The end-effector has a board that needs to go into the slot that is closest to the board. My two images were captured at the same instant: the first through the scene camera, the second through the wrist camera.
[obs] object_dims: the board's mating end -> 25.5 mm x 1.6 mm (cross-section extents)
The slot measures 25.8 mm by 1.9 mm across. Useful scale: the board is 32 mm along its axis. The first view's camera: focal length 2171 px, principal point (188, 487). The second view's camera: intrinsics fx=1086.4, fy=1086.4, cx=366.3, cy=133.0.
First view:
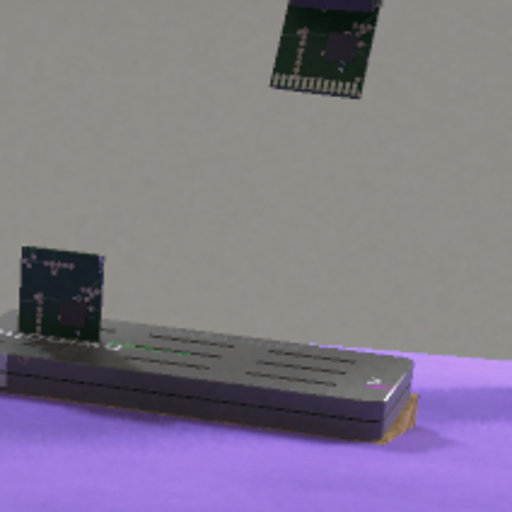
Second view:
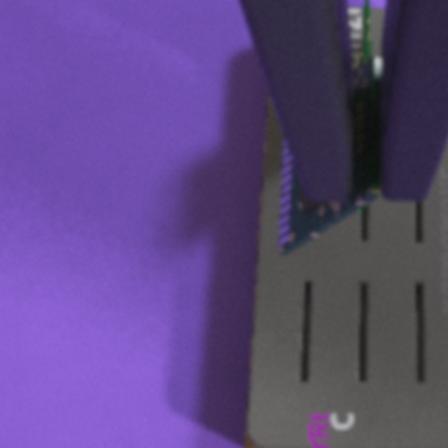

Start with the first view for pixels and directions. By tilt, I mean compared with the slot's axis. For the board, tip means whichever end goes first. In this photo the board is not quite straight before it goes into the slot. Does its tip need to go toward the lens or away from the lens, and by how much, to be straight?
Away from the lens, 31°
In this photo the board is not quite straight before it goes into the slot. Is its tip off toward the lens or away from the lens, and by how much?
Toward the lens, 31°
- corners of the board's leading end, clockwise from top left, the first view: (269, 86), (359, 97), (360, 100), (270, 88)
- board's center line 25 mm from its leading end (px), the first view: (332, 11)
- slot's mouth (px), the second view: (305, 330)
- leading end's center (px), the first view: (314, 93)
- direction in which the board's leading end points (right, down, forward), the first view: [-0.21, 0.95, -0.23]
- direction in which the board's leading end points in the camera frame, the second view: [-0.53, 0.38, 0.76]
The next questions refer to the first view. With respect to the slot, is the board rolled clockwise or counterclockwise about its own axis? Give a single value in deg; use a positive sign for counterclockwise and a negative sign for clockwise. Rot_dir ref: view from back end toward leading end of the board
+1
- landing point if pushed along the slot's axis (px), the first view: (291, 378)
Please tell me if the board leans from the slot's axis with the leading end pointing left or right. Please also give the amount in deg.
left, 7°
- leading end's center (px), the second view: (284, 190)
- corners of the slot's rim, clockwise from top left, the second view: (303, 282), (311, 282), (307, 381), (299, 380)
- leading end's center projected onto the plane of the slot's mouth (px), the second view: (305, 330)
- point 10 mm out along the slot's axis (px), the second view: (303, 317)
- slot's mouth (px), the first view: (291, 378)
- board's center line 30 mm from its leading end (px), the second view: (370, 128)
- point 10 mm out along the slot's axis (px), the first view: (293, 345)
